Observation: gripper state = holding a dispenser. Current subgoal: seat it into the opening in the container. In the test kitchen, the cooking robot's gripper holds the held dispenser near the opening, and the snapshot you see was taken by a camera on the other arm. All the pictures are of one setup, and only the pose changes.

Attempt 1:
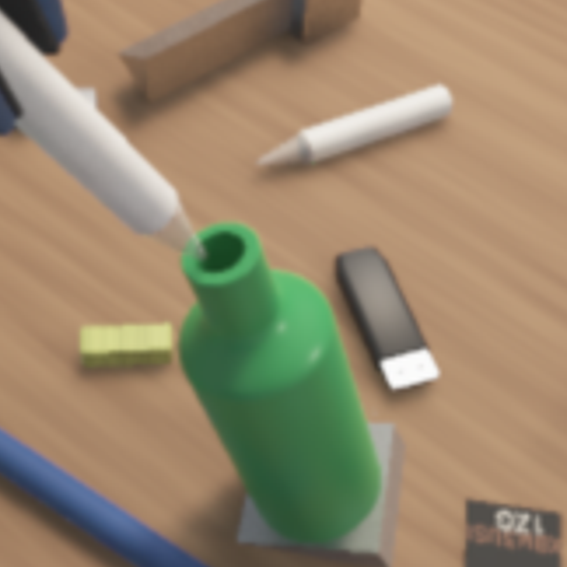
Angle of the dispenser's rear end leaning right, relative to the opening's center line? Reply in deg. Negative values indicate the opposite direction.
-15

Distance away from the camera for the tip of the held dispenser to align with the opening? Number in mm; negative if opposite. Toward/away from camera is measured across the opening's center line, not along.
1

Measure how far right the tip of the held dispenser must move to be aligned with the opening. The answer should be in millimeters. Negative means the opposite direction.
4

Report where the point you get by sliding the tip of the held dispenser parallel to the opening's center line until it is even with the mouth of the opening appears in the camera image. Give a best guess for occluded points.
(204, 264)

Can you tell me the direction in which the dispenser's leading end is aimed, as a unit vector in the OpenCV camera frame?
[0.47, 0.44, 0.76]

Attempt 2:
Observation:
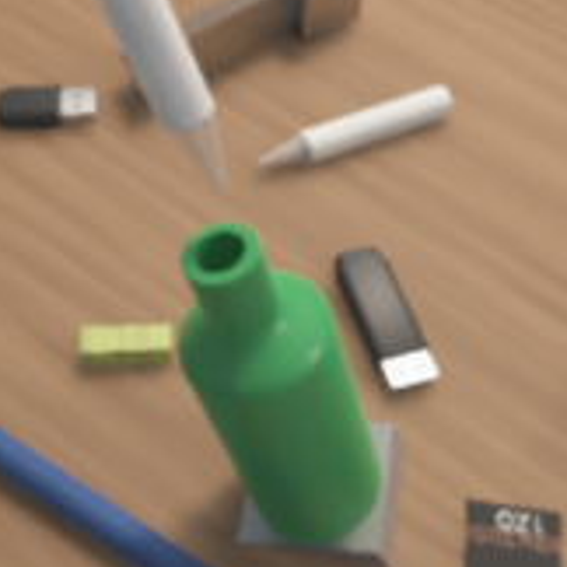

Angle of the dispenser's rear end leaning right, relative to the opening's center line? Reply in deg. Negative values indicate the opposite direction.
-3

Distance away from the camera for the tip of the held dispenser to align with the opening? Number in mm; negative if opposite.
-8

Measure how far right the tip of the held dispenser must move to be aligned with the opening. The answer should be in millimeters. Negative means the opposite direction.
-5

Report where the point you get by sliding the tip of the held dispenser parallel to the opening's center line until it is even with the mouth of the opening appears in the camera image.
(233, 218)

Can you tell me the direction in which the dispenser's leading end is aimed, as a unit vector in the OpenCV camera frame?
[0.36, 0.70, 0.62]

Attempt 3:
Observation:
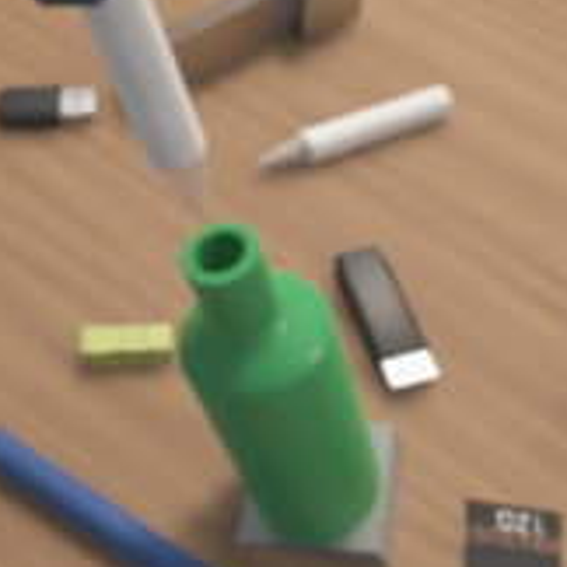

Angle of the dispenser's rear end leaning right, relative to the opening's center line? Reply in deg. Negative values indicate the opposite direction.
0

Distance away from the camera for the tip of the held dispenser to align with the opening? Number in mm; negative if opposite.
0

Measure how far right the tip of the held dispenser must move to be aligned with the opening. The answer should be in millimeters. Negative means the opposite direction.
0

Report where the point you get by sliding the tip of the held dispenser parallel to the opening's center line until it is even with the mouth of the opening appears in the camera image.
(219, 252)

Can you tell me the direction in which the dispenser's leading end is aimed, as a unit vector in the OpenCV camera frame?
[0.26, 0.59, 0.76]

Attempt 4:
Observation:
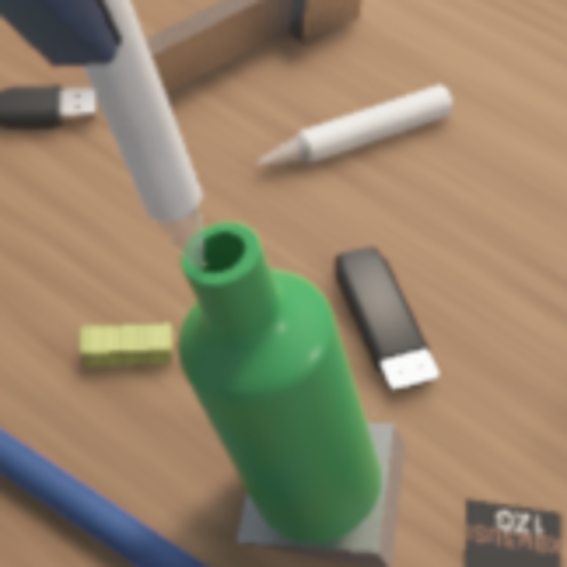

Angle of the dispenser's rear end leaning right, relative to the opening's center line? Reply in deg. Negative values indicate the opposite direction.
2

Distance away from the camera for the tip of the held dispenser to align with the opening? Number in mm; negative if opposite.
3

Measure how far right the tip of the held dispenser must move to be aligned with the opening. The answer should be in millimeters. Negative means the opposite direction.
5

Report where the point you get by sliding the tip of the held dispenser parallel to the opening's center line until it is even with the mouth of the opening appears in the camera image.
(201, 270)

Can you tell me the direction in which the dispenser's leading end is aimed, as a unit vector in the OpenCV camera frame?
[0.24, 0.63, 0.74]

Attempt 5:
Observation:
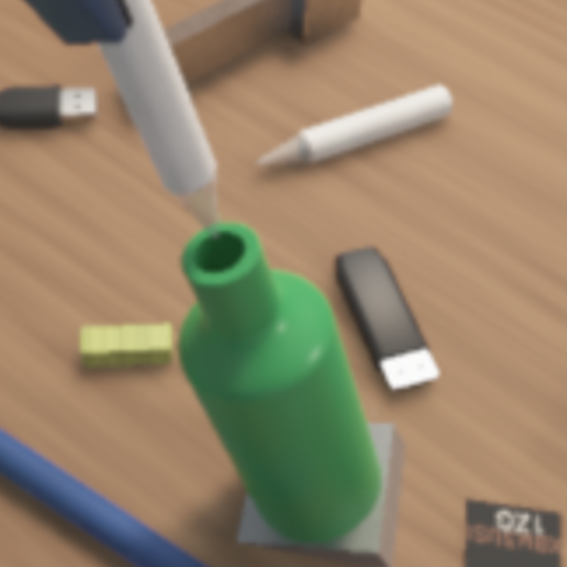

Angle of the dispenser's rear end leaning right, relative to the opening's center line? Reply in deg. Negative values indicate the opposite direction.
0

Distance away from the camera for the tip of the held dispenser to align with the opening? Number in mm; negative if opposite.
-5

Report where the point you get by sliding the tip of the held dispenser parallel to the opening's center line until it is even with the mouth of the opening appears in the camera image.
(215, 235)

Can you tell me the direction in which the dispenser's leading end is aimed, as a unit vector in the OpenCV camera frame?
[0.27, 0.59, 0.76]

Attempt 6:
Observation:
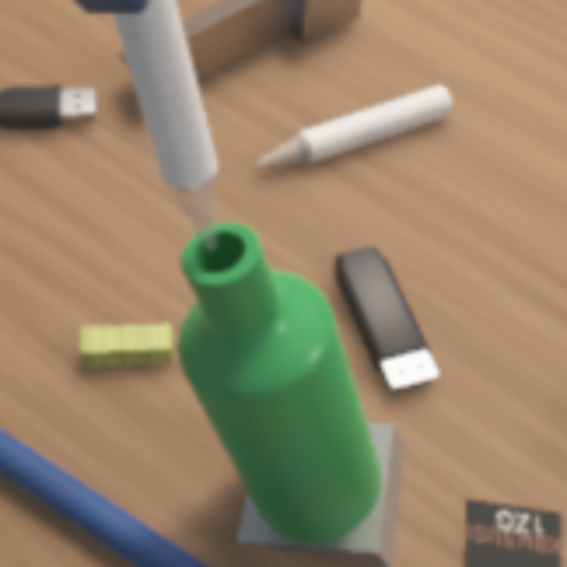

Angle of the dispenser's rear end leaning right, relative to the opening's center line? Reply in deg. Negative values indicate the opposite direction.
6

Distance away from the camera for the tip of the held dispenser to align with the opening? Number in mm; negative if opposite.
-1

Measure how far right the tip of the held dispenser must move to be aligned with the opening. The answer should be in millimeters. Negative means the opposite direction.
1

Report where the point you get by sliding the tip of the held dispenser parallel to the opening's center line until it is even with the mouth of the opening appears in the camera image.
(212, 251)

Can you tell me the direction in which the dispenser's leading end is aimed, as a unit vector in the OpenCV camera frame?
[0.20, 0.74, 0.64]

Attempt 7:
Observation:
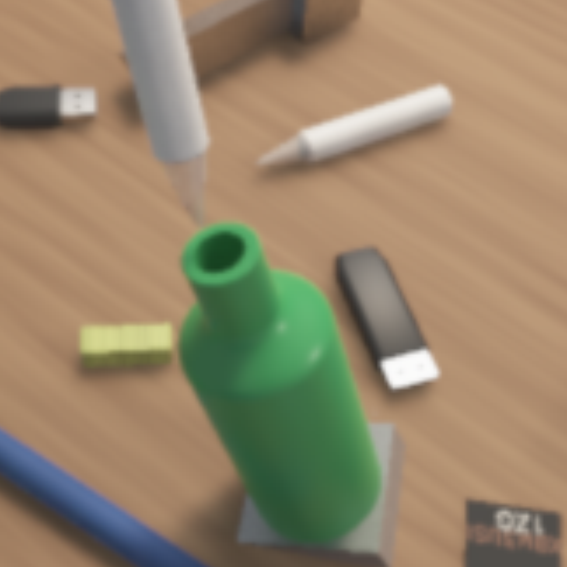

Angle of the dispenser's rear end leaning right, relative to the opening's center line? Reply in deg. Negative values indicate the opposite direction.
8

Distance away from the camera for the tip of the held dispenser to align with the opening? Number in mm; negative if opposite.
-4

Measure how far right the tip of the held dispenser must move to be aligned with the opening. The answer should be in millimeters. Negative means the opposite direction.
1

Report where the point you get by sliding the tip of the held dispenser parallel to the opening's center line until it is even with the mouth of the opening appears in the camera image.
(207, 242)

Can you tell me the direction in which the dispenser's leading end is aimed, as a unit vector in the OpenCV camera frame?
[0.19, 0.77, 0.62]

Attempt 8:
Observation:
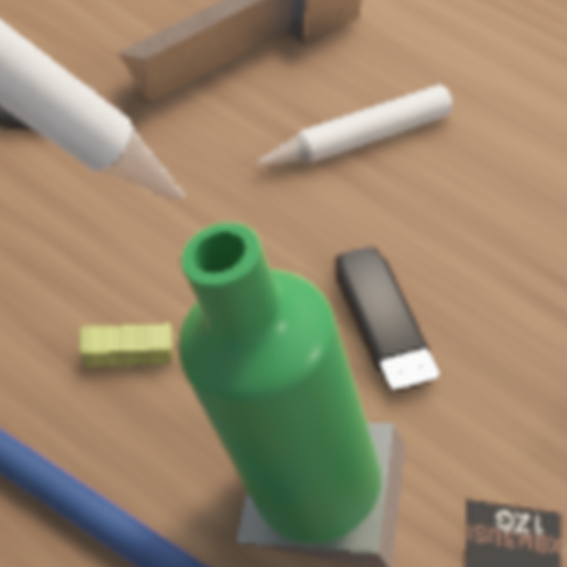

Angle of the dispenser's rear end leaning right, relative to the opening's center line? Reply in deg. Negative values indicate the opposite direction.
-25

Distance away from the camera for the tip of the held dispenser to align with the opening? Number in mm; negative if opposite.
2

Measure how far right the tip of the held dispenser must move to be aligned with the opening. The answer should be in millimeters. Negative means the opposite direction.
3

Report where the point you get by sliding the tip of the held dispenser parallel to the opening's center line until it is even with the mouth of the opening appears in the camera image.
(210, 265)

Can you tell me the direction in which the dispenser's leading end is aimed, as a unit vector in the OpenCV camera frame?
[0.66, 0.45, 0.60]
